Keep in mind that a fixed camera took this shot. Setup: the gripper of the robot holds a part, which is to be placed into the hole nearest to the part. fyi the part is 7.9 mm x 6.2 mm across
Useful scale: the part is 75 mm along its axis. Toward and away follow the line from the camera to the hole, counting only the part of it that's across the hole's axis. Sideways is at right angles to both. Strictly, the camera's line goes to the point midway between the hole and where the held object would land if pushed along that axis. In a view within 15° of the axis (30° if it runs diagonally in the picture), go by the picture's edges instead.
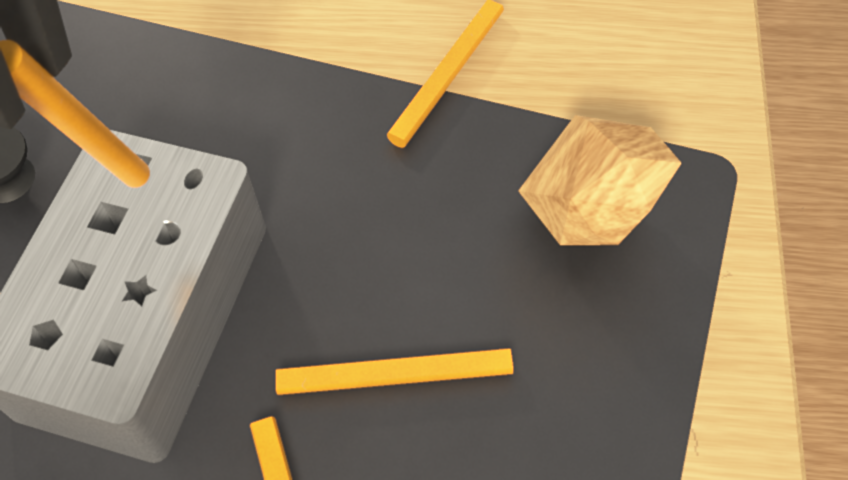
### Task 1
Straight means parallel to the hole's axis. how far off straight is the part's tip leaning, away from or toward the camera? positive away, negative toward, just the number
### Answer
+12°
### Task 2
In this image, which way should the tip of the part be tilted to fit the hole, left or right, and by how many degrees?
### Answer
Left, 10 degrees
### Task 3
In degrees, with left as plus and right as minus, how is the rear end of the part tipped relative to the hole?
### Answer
+10°
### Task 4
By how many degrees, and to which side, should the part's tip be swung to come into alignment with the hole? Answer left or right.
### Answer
10 degrees, left
